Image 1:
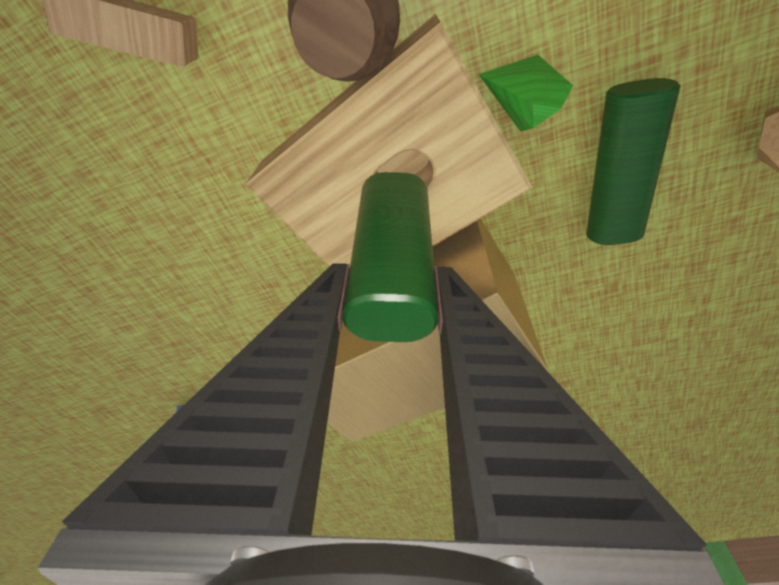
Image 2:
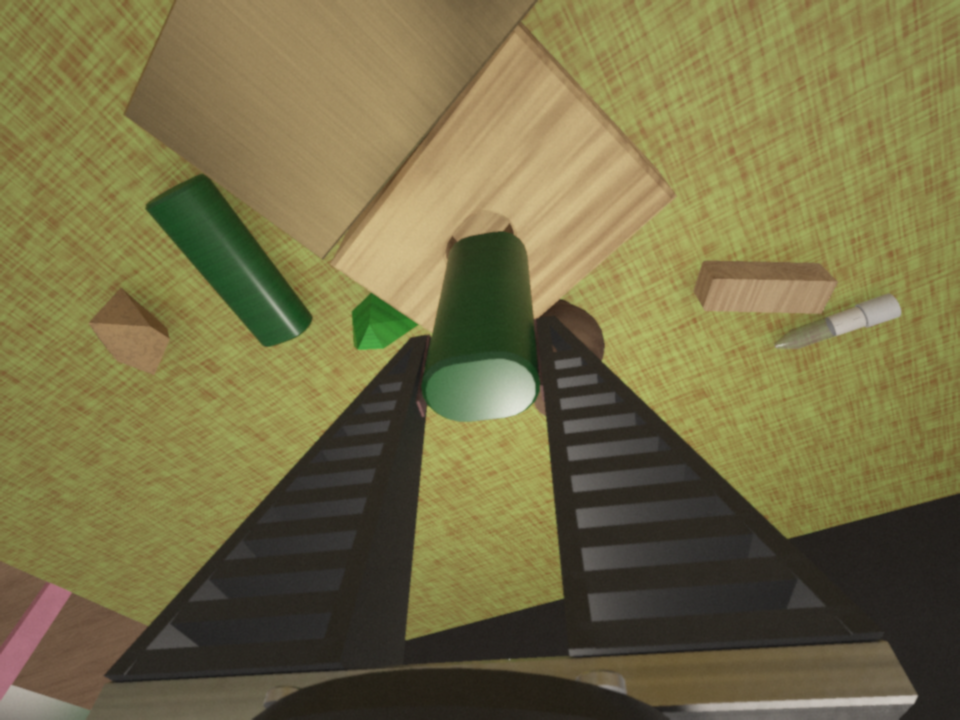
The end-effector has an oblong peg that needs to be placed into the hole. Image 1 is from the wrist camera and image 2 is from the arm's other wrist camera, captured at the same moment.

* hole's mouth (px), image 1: [402, 179]
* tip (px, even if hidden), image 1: [394, 192]
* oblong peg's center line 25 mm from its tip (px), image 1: [393, 228]
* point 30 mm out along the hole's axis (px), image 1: [402, 214]
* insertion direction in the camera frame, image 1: [0.02, -0.63, 0.78]
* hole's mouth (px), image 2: [479, 246]
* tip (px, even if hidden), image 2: [487, 258]
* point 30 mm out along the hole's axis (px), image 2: [477, 291]
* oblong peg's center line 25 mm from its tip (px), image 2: [485, 294]
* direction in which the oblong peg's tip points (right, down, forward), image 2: [0.04, -0.58, 0.81]
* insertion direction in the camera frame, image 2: [0.02, -0.63, 0.78]
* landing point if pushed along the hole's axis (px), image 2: [488, 243]
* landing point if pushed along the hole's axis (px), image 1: [395, 180]

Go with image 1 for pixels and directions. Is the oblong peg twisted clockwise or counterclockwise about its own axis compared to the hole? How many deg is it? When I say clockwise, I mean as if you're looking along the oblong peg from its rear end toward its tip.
38° clockwise

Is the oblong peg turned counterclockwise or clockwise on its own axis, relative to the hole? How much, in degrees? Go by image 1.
38° clockwise

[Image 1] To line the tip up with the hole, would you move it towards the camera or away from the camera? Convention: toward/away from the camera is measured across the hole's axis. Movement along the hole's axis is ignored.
towards

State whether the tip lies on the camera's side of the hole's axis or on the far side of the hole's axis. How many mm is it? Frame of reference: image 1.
1 mm to the far side

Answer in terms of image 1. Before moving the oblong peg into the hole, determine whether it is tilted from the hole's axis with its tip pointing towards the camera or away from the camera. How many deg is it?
4° towards

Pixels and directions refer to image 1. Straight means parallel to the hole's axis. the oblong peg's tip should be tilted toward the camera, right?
no

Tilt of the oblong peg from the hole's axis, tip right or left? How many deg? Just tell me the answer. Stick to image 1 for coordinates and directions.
0°

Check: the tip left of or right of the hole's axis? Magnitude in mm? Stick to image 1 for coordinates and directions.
3 mm left

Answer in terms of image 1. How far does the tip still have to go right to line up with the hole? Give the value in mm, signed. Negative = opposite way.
3

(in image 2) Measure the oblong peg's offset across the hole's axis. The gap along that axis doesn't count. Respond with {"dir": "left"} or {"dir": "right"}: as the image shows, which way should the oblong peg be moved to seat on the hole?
{"dir": "left"}

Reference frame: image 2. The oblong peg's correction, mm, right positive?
-3 mm

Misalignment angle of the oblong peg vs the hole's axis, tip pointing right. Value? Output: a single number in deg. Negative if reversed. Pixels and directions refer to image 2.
1
